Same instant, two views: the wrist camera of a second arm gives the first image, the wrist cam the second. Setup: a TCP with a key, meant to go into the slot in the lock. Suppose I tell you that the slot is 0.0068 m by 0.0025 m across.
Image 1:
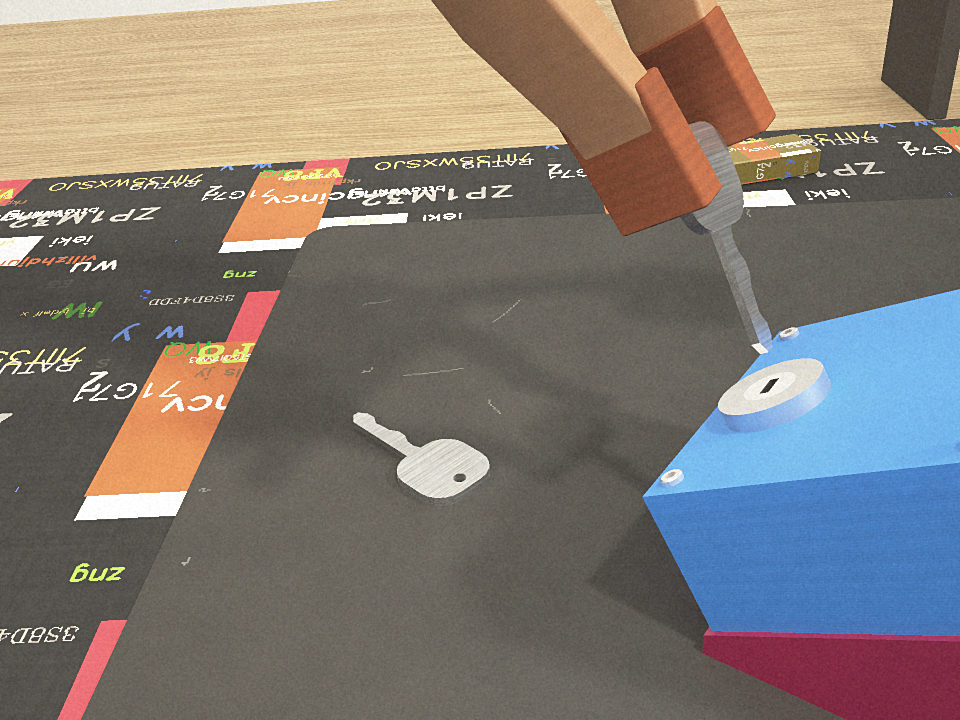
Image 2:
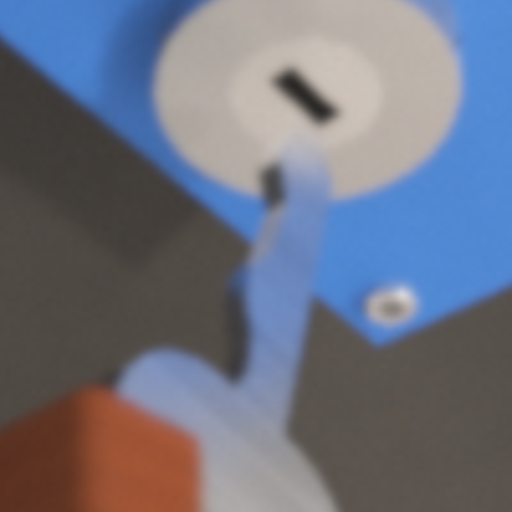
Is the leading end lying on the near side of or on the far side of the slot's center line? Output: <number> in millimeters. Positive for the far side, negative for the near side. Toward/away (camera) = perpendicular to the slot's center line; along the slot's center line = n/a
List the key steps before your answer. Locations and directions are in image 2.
Image 2: leading end at (301, 139), slot at (305, 96)
Image 1: leading end at (766, 351), slot at (769, 386)
Let g be the gap along the axis, d the offset away from image 2's camera, and s the offset to the right in image 2
s ≈ -0.2 mm
In image 2 it looks 3.3 mm out along the axis: 0.7 g + 0.71 d = 3.3
In image 1 it looks 7.5 mm out along the axis: 0.94 g - 0.11 d - 0.34 s = 7.5
Solving: g = 7.6 mm, d = -2.8 mm
Answer: -2.8
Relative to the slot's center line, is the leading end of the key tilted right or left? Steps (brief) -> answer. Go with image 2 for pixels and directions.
Leading end at (301, 139)
30 mm back along its center line: (242, 416)
If it were straight, that would be at (288, 452)
The difference has a component of 47.5 px left
At about 14.2 px/mm, that's 47.5 / 14.2 = 3.3 mm
Its tail end leans asin(3.3 / 30) = 6° that way, so its leading end points right
Answer: Right
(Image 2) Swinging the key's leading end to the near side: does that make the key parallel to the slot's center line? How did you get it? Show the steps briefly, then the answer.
If it were straight, the key would be seen about 46° from end-on
It's seen about 39° from end-on
Its tail end leans 46 - 39 = 7° to the near side, so its leading end points to the far side
Answer: Yes
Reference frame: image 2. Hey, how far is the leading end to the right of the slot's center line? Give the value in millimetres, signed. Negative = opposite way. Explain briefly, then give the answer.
Leading end at (301, 139), slot at (305, 96)
Gap along the axis ≈ 7.6 mm
Pushed straight in, it lands at (304, 70)
Its miss has a component of 2.1 px left
Scale that way ≈ 12.15 px/mm
Offset = 2.1 / 12.15 = 0.2 mm
Answer: -0.2
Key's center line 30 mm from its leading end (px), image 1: (722, 229)
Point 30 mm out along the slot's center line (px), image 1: (715, 272)
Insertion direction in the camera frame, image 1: [0.47, 0.86, 0.20]
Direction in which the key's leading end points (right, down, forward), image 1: [0.36, 0.93, 0.09]
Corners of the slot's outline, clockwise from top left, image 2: (268, 80), (291, 65), (342, 113), (319, 127)
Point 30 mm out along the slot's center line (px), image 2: (293, 390)
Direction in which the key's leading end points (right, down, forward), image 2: [0.20, -0.80, 0.56]
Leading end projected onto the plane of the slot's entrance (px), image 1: (779, 379)
